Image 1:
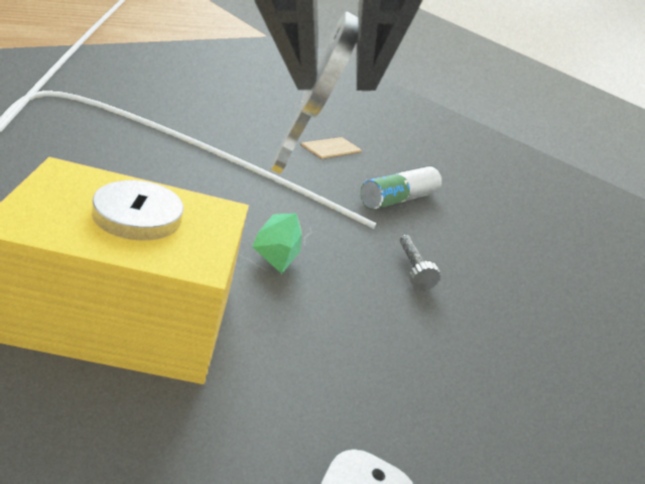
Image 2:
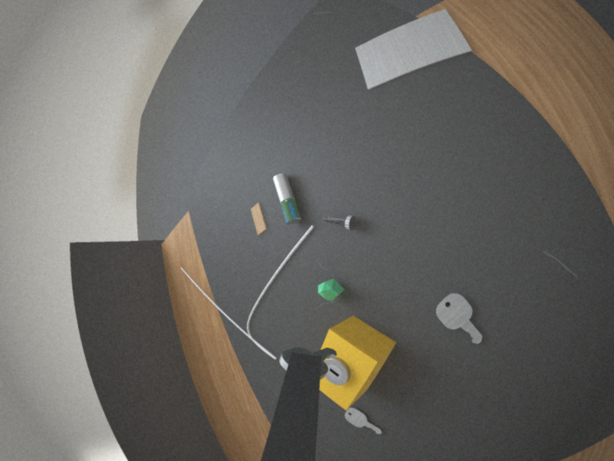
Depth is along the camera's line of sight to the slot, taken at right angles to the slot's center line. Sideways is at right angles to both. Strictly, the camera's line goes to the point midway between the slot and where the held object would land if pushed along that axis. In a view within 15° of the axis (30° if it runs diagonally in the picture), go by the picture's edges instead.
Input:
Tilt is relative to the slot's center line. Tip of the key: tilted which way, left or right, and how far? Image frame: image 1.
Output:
12° to the left

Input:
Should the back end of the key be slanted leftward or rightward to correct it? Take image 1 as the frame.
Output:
It should be slanted leftward.

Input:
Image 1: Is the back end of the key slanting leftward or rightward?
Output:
It slants rightward.

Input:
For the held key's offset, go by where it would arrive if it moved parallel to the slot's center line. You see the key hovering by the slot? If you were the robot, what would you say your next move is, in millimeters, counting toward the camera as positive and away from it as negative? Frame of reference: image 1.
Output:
-4.0 mm

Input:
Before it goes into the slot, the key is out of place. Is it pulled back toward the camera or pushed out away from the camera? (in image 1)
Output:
Pulled back

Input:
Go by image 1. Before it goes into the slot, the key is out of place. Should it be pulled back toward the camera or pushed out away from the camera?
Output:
Pushed out

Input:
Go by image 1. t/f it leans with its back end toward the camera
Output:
true

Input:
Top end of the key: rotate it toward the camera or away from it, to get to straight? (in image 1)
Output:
Away

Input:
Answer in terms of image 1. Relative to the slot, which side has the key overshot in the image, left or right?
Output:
Right
